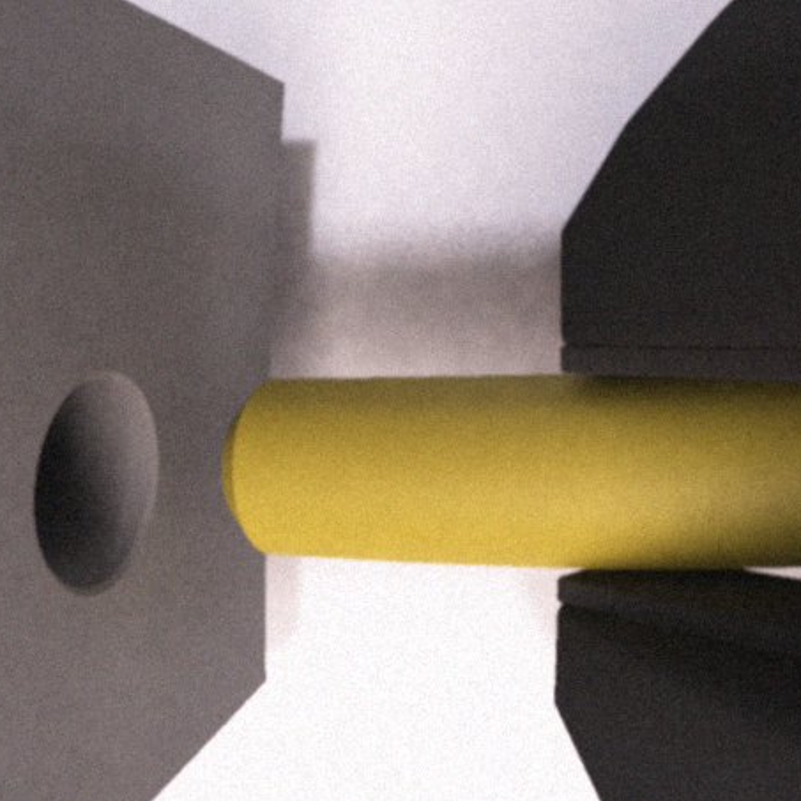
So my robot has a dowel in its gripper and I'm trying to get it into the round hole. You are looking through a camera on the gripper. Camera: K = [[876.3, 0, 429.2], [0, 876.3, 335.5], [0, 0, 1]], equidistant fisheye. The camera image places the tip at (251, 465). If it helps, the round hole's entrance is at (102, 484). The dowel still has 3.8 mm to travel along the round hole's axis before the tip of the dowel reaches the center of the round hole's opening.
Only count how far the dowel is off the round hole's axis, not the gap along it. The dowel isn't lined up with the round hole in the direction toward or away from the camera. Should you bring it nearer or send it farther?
Nearer

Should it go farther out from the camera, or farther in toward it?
Farther in toward the camera, 13.6 mm.

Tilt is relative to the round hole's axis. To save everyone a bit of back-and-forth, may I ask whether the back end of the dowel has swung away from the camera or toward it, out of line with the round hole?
Toward

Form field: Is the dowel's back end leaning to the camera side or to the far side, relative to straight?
The back end leans 5.0° to the camera side.

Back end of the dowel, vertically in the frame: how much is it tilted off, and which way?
4.6°, up

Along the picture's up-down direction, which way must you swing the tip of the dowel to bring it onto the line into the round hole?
Upward
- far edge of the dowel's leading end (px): (277, 469)
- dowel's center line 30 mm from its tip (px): (676, 470)
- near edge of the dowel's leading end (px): (221, 460)
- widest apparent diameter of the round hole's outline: 214 px
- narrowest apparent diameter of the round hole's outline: 115 px
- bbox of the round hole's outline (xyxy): [37, 377, 155, 590]
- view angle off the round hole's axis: 57.4°
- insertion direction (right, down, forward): [-0.97, -0.07, 0.21]
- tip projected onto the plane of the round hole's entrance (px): (204, 459)
